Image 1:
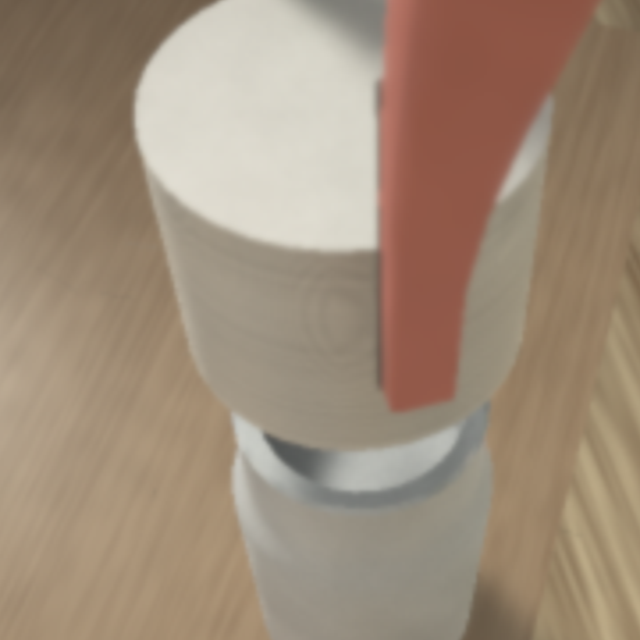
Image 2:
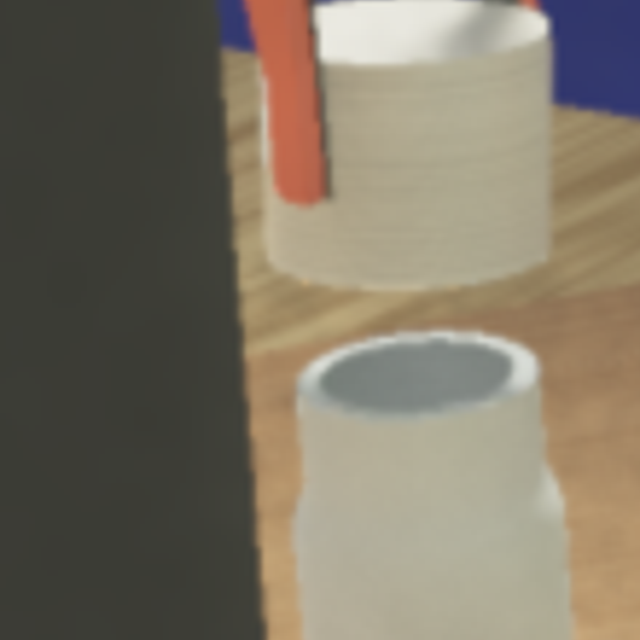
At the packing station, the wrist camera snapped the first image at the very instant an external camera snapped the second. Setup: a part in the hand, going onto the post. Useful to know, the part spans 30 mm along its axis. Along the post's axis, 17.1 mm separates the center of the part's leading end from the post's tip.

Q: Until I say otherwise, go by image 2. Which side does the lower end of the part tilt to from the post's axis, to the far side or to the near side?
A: near side
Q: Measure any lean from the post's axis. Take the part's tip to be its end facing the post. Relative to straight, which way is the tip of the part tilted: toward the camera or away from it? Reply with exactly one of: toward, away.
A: toward
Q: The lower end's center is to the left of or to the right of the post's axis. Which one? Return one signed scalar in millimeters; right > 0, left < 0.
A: 0.3
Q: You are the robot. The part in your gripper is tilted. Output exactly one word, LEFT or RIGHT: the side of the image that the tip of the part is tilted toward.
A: LEFT
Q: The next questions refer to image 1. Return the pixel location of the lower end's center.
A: (356, 313)
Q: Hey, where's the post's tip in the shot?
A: (361, 396)
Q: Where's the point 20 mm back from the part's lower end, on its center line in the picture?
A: (349, 181)
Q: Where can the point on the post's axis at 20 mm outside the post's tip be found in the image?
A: (358, 302)
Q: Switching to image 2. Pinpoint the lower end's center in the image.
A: (408, 252)
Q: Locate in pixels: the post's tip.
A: (416, 373)
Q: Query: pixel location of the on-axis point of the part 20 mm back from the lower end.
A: (405, 106)
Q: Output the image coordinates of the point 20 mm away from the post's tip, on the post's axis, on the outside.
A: (404, 233)
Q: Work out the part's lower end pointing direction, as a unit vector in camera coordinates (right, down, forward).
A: [0.05, 0.94, 0.35]
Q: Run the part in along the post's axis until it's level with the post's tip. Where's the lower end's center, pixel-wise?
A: (418, 371)
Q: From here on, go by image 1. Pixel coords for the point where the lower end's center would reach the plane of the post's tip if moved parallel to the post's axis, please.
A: (359, 393)
